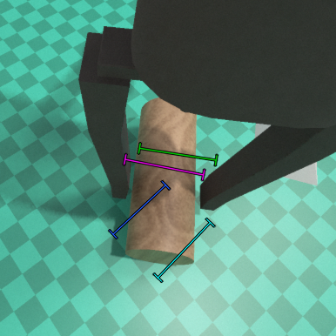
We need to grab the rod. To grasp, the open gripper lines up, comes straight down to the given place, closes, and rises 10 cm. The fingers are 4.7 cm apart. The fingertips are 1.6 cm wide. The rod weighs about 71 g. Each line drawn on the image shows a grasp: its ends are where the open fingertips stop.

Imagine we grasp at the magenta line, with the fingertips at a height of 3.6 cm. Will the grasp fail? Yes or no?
Yes
